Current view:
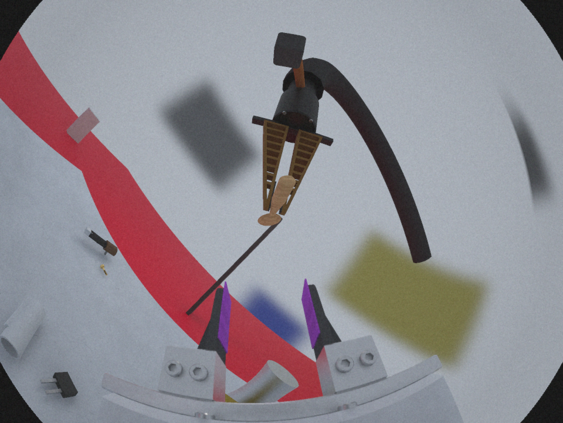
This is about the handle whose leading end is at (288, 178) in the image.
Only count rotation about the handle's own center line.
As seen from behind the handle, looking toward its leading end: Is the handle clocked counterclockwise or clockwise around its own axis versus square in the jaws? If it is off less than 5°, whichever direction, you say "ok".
Clockwise

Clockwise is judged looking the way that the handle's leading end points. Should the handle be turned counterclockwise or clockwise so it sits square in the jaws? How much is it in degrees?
15° counterclockwise

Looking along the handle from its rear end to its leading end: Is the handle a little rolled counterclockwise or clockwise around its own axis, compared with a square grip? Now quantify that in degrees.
15° clockwise

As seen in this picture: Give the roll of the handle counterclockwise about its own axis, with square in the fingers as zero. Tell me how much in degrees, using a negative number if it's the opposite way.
15

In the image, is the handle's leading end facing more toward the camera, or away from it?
Toward
